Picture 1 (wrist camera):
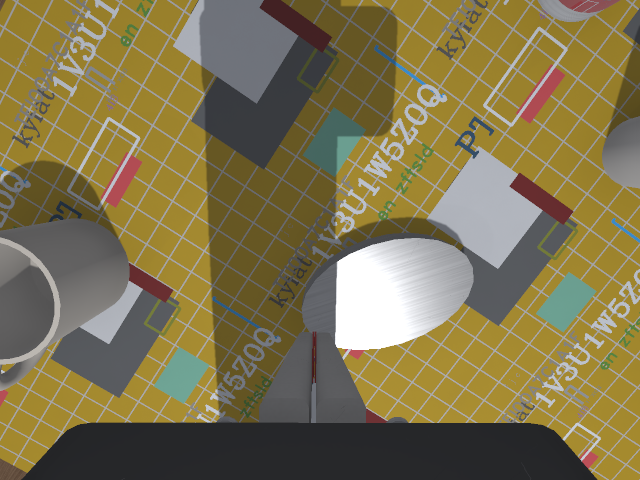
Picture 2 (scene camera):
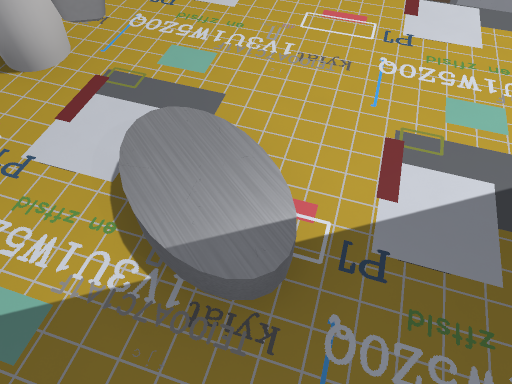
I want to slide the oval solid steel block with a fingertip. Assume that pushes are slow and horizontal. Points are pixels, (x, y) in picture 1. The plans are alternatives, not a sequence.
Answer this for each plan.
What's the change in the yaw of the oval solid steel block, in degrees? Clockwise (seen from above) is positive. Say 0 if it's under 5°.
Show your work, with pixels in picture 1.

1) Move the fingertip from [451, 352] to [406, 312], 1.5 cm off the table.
Center of mass: [384, 290]
Looking along the push, its line passes 0.1 cm left of the center of mass.
That leaves almost no lever to turn it.
Answer: 0

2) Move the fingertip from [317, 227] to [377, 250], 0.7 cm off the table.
Center of mass: [384, 290]
Looking along the push, its line passes 2.4 cm left of the center of mass.
Pushing on the left turns it clockwise.
Answer: 17
